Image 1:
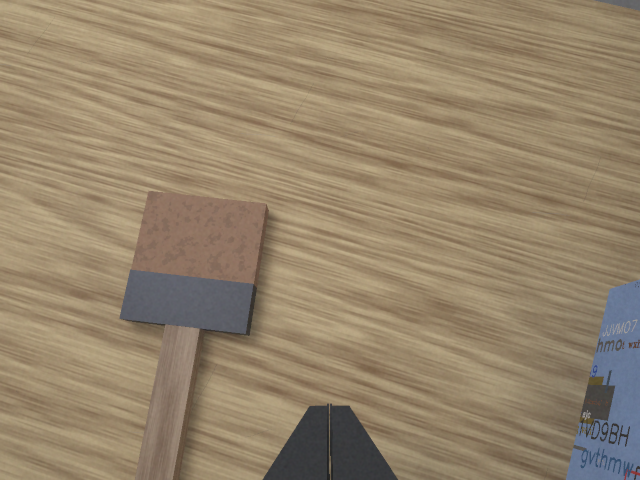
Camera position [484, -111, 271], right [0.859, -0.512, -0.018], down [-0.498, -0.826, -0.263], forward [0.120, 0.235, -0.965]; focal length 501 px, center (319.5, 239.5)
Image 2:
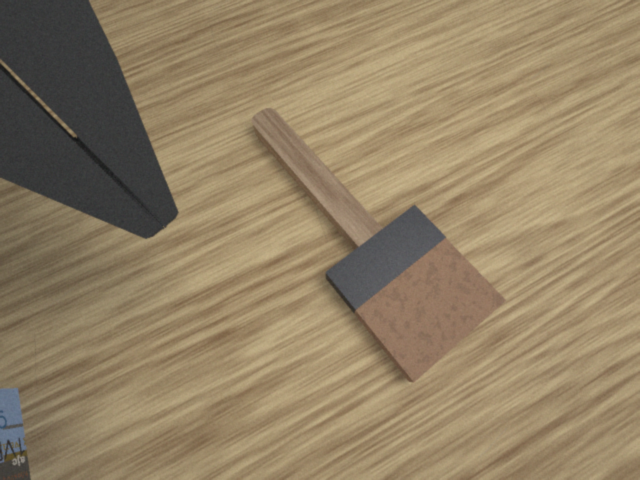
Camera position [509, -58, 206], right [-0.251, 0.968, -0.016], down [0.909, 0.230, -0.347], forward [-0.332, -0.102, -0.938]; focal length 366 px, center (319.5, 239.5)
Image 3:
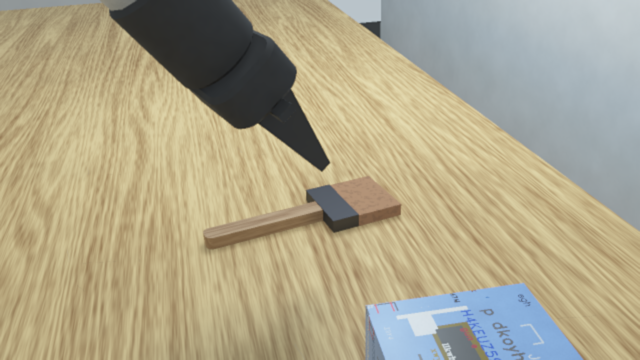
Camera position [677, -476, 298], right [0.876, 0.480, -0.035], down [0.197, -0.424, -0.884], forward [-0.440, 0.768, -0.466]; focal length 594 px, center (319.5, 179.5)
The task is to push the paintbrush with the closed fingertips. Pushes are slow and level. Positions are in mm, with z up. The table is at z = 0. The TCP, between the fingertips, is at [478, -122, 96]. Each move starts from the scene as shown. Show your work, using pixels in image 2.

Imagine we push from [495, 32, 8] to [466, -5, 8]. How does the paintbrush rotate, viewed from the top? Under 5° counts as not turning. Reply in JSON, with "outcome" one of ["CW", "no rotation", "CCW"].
Center of mass: [375, 246]
Path: [509, 395] to [441, 318]
Looking along the push, its line passes 1 mm right of the center of mass.
That leaves almost no lever to turn it.
Answer: {"outcome": "no rotation"}

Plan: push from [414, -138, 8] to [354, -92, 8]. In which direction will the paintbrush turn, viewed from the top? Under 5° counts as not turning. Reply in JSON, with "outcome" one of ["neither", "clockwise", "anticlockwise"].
Center of mass: [375, 246]
Path: [237, 181] to [333, 118]
Looking along the push, its line passes 84 mm left of the center of mass.
Pushing on the left turns it clockwise.
Answer: {"outcome": "clockwise"}

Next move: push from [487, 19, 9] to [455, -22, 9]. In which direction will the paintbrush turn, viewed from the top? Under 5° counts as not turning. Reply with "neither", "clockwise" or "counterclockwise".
Center of mass: [375, 246]
Path: [484, 370] to [414, 291]
Looking along the push, its line passes 1 mm left of the center of mass.
That leaves almost no lever to turn it.
Answer: neither

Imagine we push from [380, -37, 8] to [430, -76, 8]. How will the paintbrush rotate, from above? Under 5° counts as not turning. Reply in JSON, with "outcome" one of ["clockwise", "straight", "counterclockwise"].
Center of mass: [375, 246]
Path: [410, 169] to [330, 227]
Looking along the push, its line passes 25 mm right of the center of mass.
Pushing on the right turns it counterclockwise.
Answer: {"outcome": "counterclockwise"}

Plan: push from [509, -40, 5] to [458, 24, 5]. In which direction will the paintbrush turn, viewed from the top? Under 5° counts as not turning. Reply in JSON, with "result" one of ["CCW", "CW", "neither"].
Center of mass: [375, 246]
Path: [359, 384] to [497, 317]
Looking along the push, its line passes 63 mm right of the center of mass.
Pushing on the right turns it counterclockwise.
Answer: {"result": "CCW"}

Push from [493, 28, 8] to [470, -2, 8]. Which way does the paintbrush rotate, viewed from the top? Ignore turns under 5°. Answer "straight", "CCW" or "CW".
Center of mass: [375, 246]
Path: [501, 388] to [446, 326]
The line of the push goes through the center of mass.
That leaves almost no lever to turn it.
Answer: straight
